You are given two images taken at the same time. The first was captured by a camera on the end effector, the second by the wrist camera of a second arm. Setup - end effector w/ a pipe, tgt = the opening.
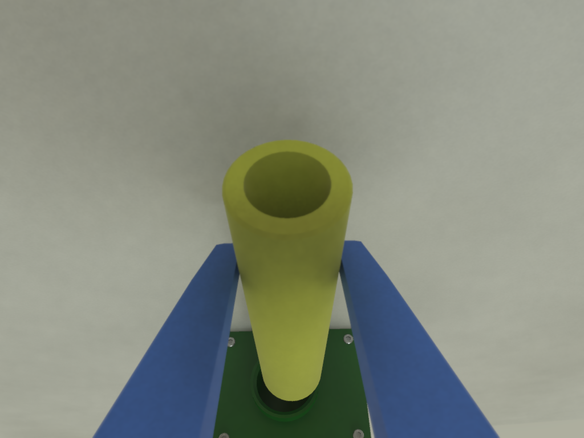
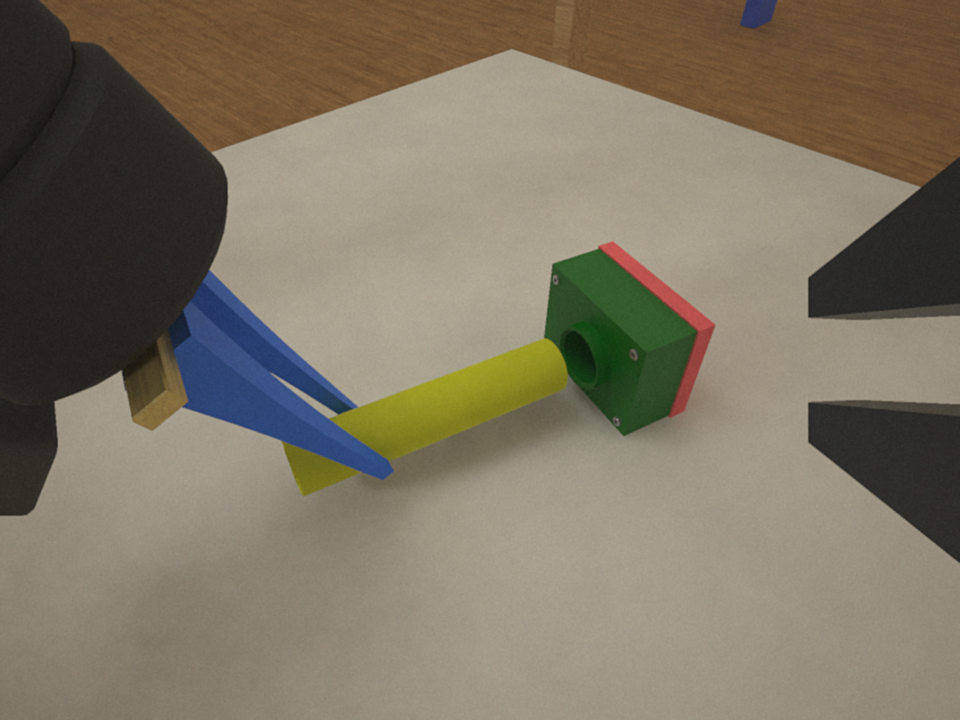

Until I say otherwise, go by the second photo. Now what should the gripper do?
Move the pipe 0.16 cm down in the image and 0.31 cm closer to the camera. Then guide it straight in.
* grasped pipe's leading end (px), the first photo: (291, 369)
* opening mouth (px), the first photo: (284, 380)
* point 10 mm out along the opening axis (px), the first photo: (284, 374)
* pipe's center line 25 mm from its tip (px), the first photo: (291, 350)
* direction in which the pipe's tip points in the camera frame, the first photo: [0.01, 0.59, 0.81]
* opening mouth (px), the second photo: (577, 358)
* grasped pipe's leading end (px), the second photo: (551, 364)
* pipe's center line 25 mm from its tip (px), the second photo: (504, 383)
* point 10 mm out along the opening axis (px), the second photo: (559, 365)
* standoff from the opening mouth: 1.16 cm
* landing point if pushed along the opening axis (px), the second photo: (572, 356)
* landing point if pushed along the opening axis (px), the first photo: (291, 377)

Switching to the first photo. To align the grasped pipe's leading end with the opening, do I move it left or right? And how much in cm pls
0.32 cm left

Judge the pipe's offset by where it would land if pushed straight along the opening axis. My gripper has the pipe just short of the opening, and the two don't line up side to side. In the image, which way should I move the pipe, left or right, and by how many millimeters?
Left, 3.2 mm
